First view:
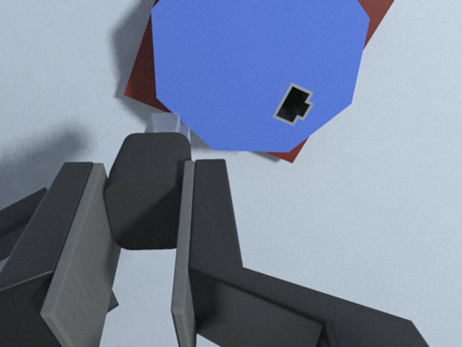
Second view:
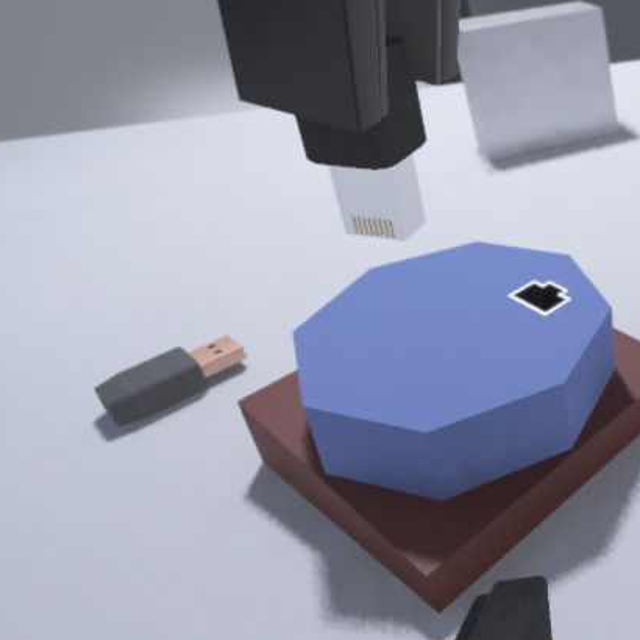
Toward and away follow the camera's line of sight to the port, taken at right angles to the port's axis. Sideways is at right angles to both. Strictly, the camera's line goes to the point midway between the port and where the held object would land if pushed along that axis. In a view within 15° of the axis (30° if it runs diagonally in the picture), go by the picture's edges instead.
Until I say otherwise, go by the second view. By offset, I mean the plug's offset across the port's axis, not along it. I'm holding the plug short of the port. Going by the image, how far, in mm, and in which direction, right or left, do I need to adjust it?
27 mm, right
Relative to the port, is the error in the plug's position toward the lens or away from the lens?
Toward the lens
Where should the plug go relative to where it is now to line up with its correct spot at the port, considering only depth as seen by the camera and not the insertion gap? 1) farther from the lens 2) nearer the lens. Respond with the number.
1
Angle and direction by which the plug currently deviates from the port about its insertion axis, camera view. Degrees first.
25° counterclockwise
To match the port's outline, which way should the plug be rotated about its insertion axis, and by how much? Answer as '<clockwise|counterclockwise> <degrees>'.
clockwise 25
